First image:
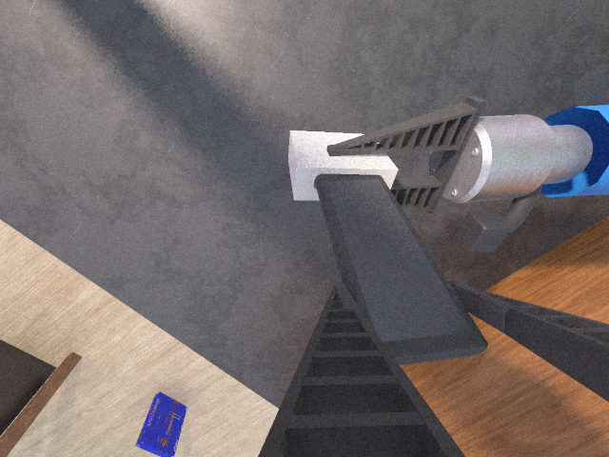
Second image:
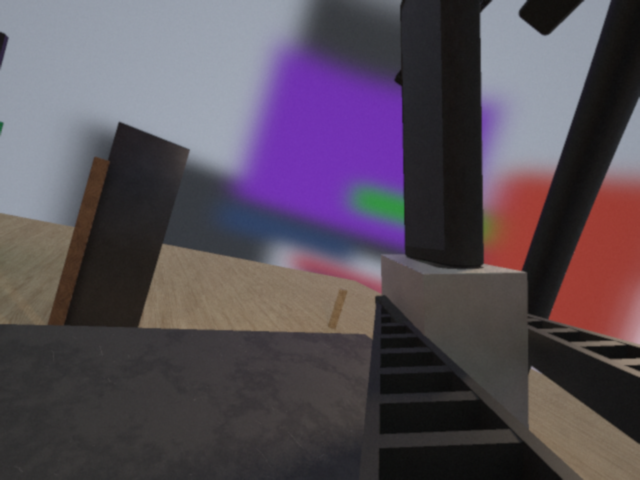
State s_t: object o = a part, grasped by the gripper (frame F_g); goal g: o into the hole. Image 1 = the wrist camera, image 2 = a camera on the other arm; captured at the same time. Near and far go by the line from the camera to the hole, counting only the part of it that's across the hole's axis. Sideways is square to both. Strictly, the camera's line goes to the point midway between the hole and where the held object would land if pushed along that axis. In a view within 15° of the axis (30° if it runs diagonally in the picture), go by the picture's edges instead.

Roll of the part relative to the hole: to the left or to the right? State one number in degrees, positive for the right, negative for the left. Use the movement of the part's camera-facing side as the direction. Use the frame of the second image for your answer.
5
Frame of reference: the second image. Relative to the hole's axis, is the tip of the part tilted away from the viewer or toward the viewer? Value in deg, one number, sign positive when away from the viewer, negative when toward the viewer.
0
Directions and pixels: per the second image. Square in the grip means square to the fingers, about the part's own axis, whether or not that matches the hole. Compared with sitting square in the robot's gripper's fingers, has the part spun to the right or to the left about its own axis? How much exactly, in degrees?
0°
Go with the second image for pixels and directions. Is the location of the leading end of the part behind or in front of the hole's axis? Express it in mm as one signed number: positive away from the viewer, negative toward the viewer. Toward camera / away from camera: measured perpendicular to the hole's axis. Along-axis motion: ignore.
-0.2
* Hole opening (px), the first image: (348, 183)
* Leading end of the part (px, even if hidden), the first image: (349, 183)
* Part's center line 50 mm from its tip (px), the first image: (372, 234)
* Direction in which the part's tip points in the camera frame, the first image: [-0.12, -0.68, 0.72]
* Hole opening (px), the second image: (436, 261)
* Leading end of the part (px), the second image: (436, 260)
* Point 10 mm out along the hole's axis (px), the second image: (435, 234)
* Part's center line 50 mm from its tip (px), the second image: (434, 126)
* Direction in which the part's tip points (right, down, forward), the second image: [0.03, 1.00, 0.02]
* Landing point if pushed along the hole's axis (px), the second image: (436, 261)
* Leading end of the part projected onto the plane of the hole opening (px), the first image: (349, 183)
